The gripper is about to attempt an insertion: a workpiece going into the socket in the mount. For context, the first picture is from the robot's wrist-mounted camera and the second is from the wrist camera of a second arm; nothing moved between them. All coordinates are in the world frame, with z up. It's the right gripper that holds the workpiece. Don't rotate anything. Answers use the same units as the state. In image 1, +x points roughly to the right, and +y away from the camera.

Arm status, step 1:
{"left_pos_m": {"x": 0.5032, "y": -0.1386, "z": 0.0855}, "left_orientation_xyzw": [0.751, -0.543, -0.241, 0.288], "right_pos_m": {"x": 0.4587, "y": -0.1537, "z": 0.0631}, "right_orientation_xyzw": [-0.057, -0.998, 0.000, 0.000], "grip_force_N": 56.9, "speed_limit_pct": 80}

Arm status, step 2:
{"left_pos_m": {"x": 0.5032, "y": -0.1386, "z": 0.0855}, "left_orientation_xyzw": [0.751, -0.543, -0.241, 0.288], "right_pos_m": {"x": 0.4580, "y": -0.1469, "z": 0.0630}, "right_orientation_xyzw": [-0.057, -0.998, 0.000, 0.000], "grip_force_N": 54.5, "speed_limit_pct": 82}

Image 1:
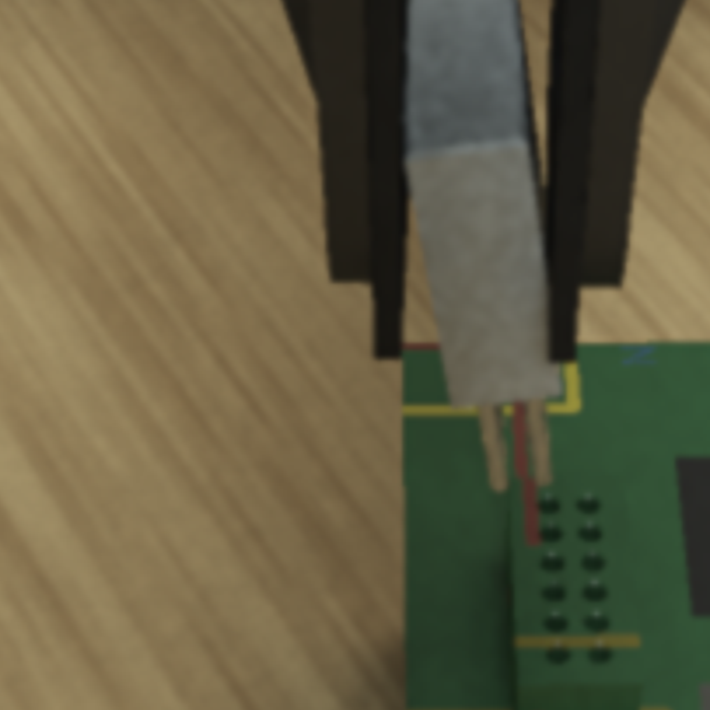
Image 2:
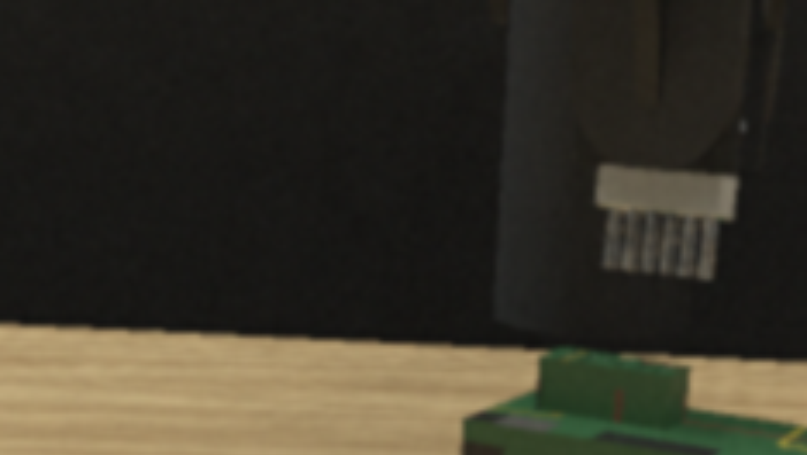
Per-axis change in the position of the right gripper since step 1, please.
{"x": -0.0007, "y": 0.0068, "z": -0.0001}

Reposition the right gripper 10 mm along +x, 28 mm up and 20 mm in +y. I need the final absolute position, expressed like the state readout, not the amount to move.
{"x": 0.4680, "y": -0.1269, "z": 0.0910}

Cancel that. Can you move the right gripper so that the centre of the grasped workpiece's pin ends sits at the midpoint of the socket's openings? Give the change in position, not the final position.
{"x": 0.0034, "y": -0.0036, "z": -0.0112}
